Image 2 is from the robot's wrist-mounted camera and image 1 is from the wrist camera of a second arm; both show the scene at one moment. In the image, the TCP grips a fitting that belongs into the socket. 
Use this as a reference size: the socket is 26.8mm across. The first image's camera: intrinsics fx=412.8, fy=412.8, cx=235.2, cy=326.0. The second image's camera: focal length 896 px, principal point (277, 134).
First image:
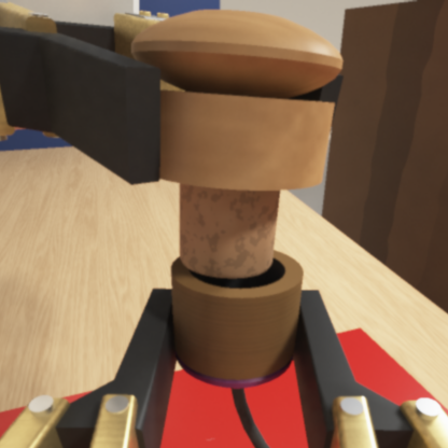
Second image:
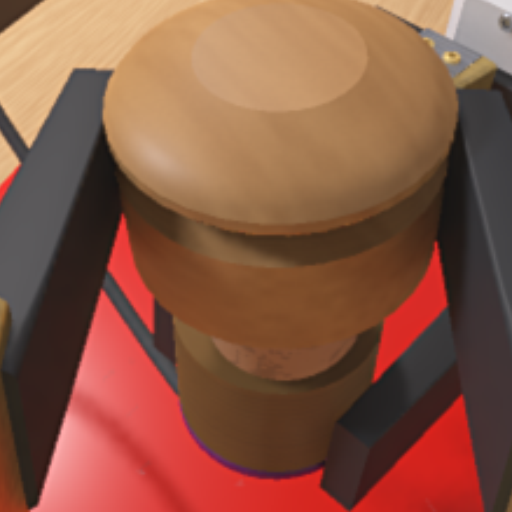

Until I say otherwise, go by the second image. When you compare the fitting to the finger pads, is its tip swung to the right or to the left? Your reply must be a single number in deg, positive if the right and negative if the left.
3

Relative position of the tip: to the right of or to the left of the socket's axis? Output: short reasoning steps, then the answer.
Tip at (284, 315), socket at (279, 299)
Gap along the axis ≈ 0.8 mm
Pushed straight in, it lands at (283, 318)
Its miss has a component of 5.9 px to the right
Scale that way ≈ 5.87 px/mm
Offset = 5.9 / 5.87 = 1.0 mm
Answer: Right

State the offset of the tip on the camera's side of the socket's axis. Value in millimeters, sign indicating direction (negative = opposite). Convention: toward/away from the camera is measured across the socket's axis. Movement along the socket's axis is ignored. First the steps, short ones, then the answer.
The second image: tip at (284, 315), socket at (279, 299)
The first image: tip at (225, 260), socket at (237, 267)
Let g be the gap along the axis, d the offset away from the second image's camera, and s the offset to the right in the second image
s ≈ 1.0 mm
In the second image it looks -2.7 mm out along the axis: 0.61 g + 0.79 d = -2.7
In the first image it looks 1.7 mm out along the axis: 0.92 g - 0.31 d - 0.25 s = 1.7
Solving: g = 0.8 mm, d = -4.0 mm
Answer: 4.0

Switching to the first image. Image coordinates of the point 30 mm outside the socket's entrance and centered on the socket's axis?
(241, 150)

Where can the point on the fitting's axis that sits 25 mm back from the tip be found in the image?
(231, 166)

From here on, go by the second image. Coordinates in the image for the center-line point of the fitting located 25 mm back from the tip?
(282, 214)

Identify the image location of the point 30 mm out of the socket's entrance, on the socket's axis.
(286, 175)

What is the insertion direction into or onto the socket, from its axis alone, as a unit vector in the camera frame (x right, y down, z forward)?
[-0.04, 0.74, 0.67]

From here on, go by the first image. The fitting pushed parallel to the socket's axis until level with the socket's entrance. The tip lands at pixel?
(225, 263)

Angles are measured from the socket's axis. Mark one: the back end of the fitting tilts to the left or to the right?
right

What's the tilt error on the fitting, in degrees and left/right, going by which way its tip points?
2° left
